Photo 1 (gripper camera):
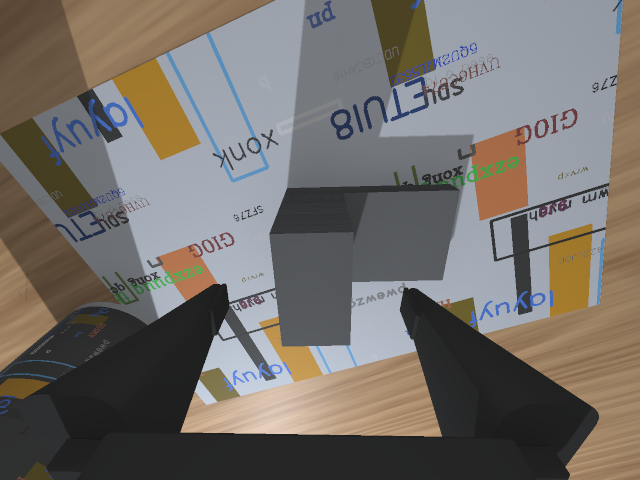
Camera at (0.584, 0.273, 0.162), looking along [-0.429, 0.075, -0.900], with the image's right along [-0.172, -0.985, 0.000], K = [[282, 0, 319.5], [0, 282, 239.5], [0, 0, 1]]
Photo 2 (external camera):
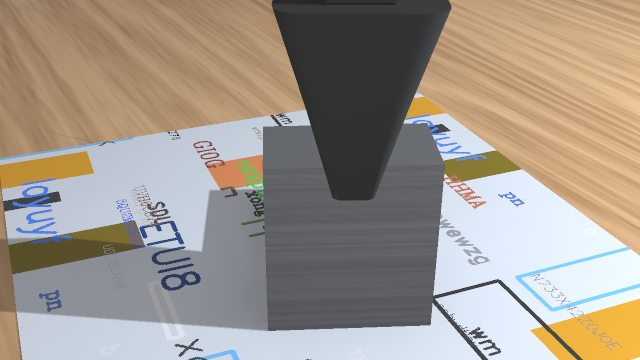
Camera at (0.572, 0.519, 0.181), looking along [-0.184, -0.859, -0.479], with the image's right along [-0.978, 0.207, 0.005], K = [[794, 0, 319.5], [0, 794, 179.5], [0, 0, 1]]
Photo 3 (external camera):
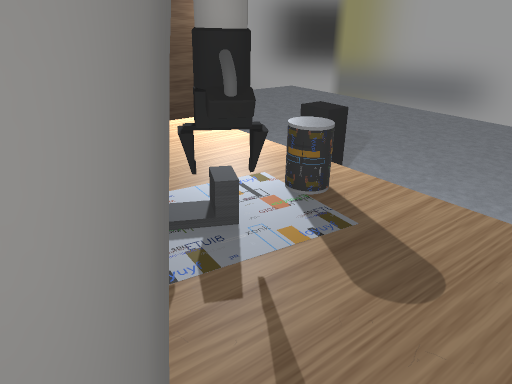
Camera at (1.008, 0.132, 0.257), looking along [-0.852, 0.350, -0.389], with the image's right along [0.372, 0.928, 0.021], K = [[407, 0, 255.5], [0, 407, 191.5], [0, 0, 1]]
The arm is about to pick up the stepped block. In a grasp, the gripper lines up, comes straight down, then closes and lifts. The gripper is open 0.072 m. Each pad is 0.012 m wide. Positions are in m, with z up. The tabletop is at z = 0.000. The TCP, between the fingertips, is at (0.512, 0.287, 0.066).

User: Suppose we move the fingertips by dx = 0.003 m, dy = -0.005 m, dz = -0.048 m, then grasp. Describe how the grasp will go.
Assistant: It's held firmly, and lifts cleanly.

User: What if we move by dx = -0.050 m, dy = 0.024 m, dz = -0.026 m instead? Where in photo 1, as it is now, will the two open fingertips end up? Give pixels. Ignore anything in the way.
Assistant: (228, 342) and (352, 345)

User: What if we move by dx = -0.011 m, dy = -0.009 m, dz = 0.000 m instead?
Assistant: (256, 312) and (423, 315)

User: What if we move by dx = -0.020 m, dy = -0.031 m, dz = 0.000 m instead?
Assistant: (310, 321) and (474, 325)

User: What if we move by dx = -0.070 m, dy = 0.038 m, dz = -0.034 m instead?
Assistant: (220, 359) and (333, 361)
